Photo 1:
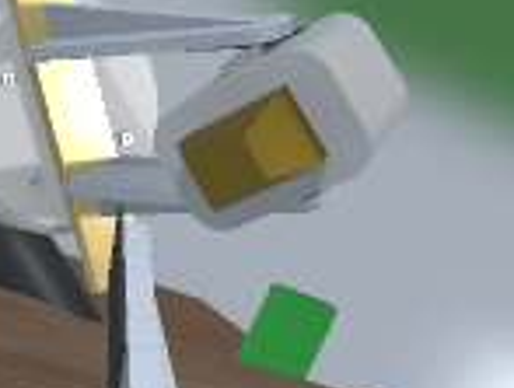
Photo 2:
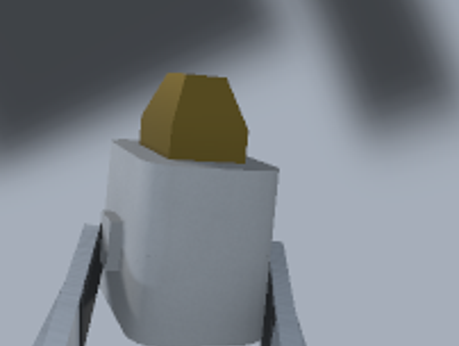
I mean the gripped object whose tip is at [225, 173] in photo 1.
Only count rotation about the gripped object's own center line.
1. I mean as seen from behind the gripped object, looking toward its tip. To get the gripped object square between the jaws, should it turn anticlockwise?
yes
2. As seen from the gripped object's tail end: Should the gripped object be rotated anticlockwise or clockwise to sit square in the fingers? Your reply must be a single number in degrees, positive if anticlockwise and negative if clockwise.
18
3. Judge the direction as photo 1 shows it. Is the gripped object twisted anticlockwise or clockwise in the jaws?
anticlockwise
